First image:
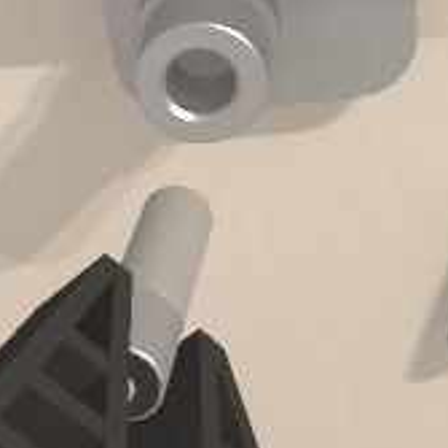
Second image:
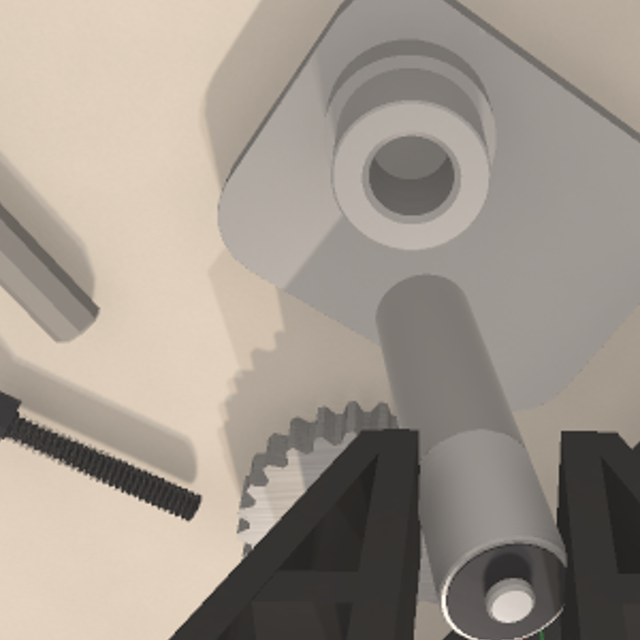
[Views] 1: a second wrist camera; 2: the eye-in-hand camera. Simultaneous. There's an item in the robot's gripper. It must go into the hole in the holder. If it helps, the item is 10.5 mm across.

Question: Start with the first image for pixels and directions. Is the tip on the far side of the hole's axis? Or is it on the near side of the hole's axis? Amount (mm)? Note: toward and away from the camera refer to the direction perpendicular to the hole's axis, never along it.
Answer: 0 mm

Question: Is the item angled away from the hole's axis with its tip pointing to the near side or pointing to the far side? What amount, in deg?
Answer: far side, 5°

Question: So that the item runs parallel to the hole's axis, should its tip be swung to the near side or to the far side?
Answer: near side

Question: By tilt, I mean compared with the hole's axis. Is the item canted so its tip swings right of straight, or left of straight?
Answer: Right

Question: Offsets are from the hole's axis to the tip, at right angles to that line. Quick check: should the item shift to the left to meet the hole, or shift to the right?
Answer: It should shift to the right.

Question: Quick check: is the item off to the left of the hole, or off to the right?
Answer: It's off to the left.

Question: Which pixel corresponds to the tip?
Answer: [177, 216]

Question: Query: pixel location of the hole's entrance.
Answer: [200, 85]

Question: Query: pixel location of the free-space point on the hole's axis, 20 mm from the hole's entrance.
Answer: [193, 142]

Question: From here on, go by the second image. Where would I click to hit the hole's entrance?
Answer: [411, 178]

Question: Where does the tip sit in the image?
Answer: [422, 315]

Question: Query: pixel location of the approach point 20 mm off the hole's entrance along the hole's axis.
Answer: [414, 236]

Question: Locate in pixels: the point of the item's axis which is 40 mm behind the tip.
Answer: [497, 558]

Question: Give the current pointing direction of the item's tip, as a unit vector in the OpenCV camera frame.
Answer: [-0.21, -0.46, 0.86]

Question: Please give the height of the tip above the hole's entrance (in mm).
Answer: 42 mm

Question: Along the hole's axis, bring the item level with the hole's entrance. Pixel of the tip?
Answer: [416, 174]

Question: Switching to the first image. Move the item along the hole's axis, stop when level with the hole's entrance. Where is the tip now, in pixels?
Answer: [195, 85]
